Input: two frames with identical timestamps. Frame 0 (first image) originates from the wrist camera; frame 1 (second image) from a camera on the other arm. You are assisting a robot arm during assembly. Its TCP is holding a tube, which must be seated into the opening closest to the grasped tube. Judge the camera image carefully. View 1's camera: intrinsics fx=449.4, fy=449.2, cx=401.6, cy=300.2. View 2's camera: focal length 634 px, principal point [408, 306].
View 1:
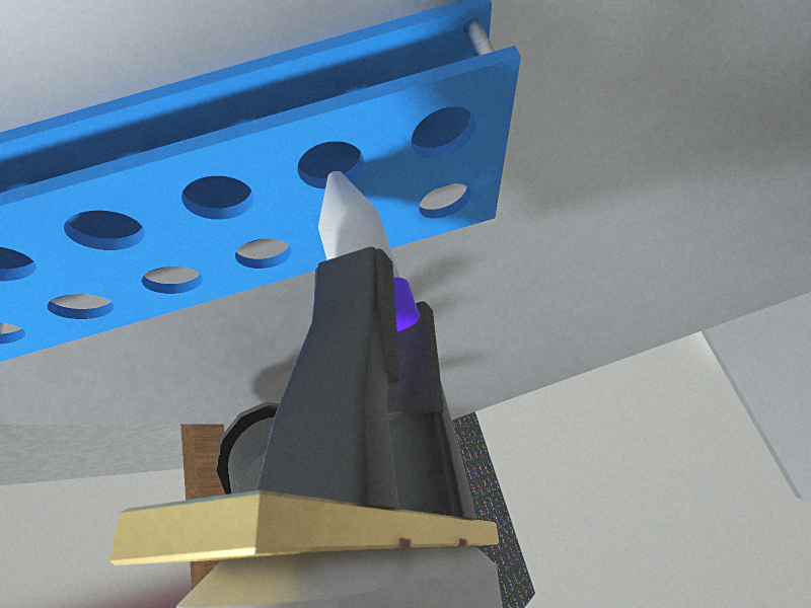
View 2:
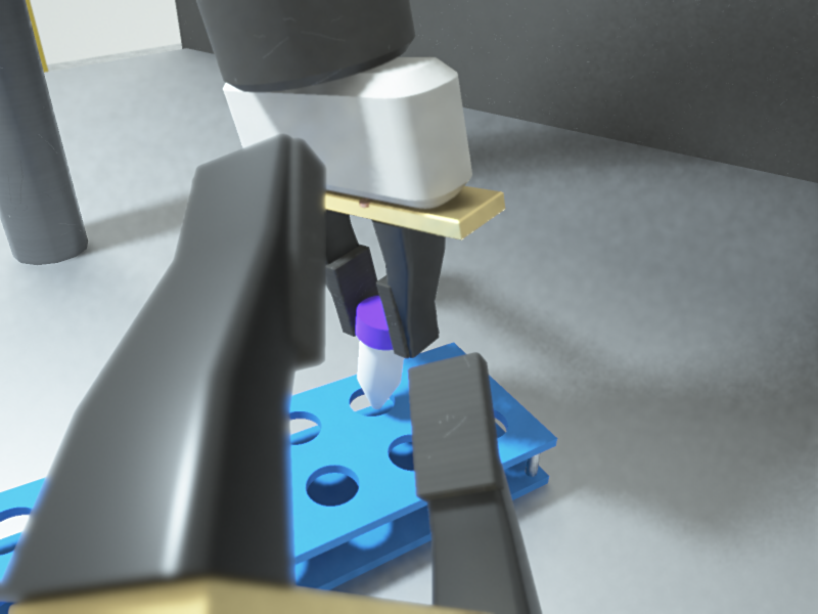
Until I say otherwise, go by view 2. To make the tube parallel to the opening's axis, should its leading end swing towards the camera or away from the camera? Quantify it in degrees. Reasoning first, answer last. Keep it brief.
Leading end at [376, 405]
30 mm back along its center line: [381, 351]
If it were straight, that would be at [376, 348]
The difference has a component of 3.0 px towards the camera
At about 1.5 px/mm, that's 3.0 / 1.5 = 2.0 mm
Its back end leans asin(2.0 / 30) = 4° that way, so its leading end points away from the camera
=> 4° towards

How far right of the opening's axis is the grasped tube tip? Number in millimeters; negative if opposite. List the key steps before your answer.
Leading end at [376, 405], opening at [372, 400]
Gap along the axis ≈ 0.4 mm
Pushed straight in, it lands at [376, 406]
Its miss has a component of 4.6 px right
Scale that way ≈ 2.35 px/mm
Offset = 4.6 / 2.35 = 2.0 mm
=> 2.0

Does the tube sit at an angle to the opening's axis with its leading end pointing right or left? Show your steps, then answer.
Leading end at [376, 405]
30 mm back along its center line: [381, 351]
If it were straight, that would be at [376, 348]
The difference has a component of 4.8 px right
At about 2.53 px/mm, that's 4.8 / 2.53 = 1.9 mm
Its back end leans asin(1.9 / 30) = 4° that way, so its leading end points left
=> left

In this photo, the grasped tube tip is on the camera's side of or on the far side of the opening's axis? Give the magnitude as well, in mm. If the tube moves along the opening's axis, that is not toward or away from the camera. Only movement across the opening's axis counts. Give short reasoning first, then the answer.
View 2: leading end at [376, 405], opening at [372, 400]
View 1: leading end at [335, 175], opening at [331, 166]
Let g be the gap along the axis, d the offset away from view 2's camera, and s the offset to the right in view 2
s ≈ 2.0 mm
In view 2 it looks -2.0 mm out along the axis: 0.76 g + 0.66 d = -2.0
In view 1 it looks 2.8 mm out along the axis: 0.75 g - 0.6 d + 0.26 s = 2.8
Solving: g = 0.3 mm, d = -3.4 mm
=> 3.4 mm to the camera's side

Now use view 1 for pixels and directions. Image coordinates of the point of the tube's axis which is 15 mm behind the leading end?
[348, 218]

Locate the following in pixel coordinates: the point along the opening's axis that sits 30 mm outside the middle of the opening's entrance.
[353, 252]

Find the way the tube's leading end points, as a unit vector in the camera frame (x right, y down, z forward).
[-0.29, -0.91, 0.31]

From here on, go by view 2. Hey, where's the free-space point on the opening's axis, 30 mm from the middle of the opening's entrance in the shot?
[372, 343]

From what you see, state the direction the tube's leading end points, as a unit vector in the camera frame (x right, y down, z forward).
[-0.10, 0.80, 0.59]

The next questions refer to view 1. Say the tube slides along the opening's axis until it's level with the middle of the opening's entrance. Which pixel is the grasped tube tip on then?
[335, 174]
